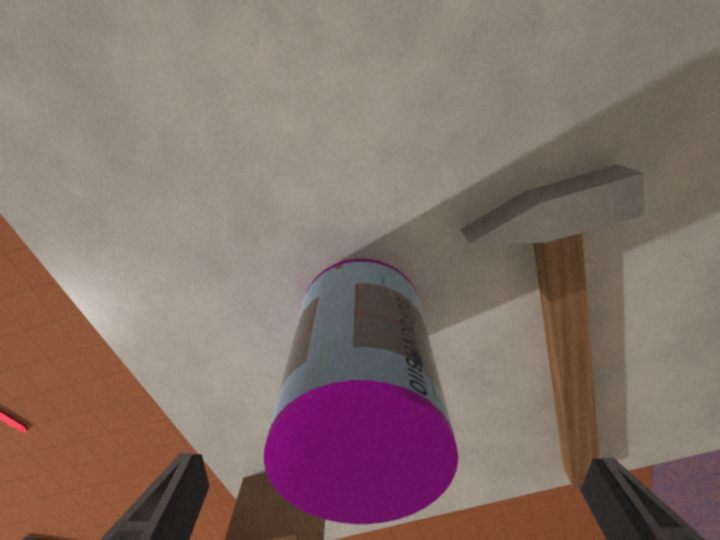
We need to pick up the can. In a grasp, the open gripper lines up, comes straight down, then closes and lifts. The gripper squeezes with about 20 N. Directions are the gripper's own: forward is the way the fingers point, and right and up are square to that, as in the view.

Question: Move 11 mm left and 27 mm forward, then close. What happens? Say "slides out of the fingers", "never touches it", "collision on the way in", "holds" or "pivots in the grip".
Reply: never touches it
